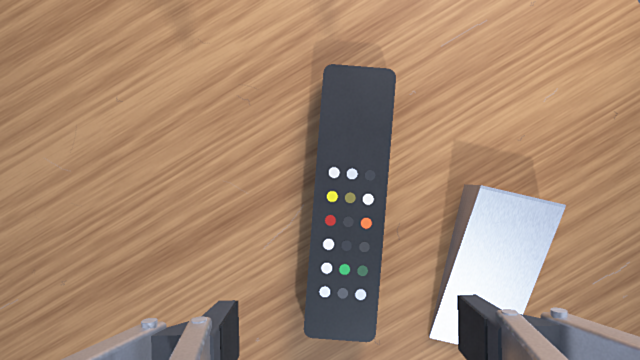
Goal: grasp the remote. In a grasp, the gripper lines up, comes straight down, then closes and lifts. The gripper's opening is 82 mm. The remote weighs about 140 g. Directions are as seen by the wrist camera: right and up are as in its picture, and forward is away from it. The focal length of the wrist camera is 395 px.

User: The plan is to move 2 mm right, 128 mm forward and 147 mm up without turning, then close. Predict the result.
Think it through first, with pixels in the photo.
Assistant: Open fingertips: [280, 49] and [397, 46]
Their height above the table: 5 mm
Way in: clear.
Between the pads: nothing. They close 4 mm to the side of it.
Answer: The fingers miss it, and close on air.

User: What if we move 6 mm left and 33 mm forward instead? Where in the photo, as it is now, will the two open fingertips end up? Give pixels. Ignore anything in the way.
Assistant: [241, 300] and [420, 296]

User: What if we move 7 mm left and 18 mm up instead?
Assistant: [220, 280] and [438, 275]

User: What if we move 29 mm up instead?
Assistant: [239, 250] and [457, 244]

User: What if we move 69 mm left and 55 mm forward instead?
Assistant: [127, 287] and [286, 283]

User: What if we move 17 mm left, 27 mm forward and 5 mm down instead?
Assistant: [214, 314] and [398, 310]

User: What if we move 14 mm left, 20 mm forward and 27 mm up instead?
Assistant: [216, 247] and [408, 242]

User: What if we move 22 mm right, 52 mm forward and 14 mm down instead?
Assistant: [303, 315] and [465, 311]
